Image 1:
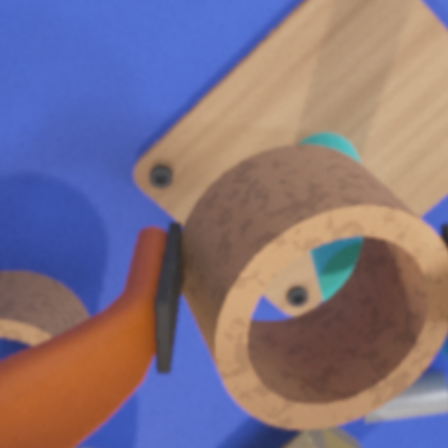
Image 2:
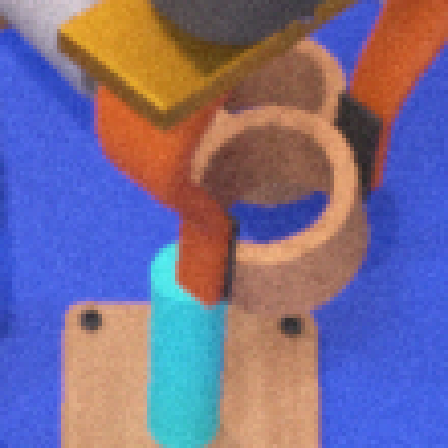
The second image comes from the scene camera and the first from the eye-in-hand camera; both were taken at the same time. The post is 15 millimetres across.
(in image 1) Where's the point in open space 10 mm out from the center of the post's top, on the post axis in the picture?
[378, 316]

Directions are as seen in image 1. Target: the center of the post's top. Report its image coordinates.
[365, 282]

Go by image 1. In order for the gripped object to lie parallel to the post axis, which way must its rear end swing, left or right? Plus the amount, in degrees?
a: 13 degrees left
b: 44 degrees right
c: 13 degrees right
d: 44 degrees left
a

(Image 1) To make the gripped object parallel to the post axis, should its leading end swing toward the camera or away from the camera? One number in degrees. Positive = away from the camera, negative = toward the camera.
6

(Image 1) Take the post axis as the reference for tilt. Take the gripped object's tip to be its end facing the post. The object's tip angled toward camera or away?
toward

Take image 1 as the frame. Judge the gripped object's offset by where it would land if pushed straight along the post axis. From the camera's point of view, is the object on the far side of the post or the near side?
The near side

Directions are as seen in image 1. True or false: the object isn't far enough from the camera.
True

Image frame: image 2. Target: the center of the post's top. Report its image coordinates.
[190, 272]

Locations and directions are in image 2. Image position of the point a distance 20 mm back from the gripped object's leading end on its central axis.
[267, 184]

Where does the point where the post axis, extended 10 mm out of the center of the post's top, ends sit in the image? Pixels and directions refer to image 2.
[192, 238]

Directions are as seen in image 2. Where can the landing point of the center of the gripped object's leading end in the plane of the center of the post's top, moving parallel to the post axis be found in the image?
[279, 263]

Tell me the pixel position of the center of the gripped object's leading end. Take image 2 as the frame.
[281, 240]

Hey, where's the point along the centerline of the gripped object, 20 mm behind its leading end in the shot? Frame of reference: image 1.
[340, 322]

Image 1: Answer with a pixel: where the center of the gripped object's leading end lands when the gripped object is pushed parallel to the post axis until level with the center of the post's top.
[280, 226]

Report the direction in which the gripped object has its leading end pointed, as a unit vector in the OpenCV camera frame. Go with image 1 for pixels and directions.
[-0.32, -0.40, 0.86]

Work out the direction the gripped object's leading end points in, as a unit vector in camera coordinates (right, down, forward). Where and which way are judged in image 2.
[0.12, 0.35, 0.93]

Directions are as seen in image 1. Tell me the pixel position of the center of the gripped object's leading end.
[285, 247]
